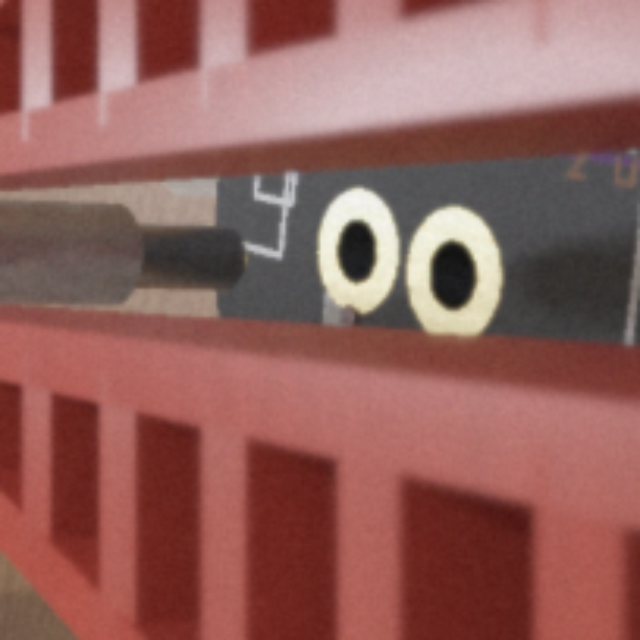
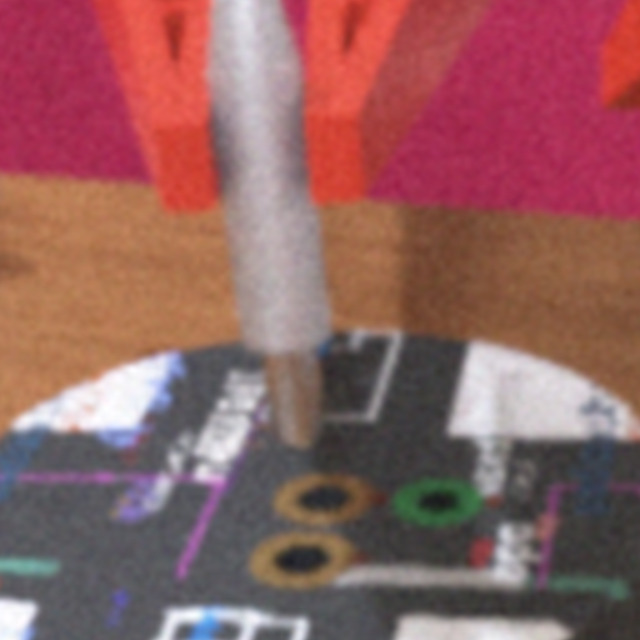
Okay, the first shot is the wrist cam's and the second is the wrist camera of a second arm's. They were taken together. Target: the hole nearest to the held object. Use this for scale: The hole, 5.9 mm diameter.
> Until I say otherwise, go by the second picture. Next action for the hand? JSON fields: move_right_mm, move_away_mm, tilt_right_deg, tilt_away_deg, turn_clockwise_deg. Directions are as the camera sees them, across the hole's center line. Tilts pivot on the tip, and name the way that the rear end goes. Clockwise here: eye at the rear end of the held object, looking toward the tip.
{"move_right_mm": -0.7, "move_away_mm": -1.6, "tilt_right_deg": 2, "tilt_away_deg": -1, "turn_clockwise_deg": 0}
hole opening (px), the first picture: (357, 251)
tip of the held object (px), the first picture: (233, 258)
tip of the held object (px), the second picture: (299, 438)
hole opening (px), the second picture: (302, 559)
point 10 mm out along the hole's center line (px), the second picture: (294, 472)
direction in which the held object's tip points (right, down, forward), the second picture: [0.10, 0.88, 0.47]
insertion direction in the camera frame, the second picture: [0.07, 0.87, 0.49]
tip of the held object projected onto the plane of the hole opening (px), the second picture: (309, 550)
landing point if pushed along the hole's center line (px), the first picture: (369, 258)
